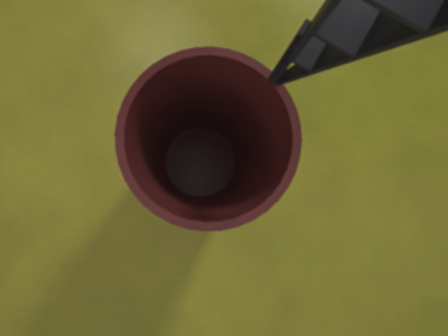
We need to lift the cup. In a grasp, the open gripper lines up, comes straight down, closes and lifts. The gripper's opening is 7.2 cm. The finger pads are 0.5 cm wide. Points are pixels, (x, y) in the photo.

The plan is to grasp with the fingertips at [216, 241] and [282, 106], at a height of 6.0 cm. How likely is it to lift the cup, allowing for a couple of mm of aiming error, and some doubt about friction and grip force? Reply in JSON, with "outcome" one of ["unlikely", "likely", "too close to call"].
{"outcome": "too close to call"}
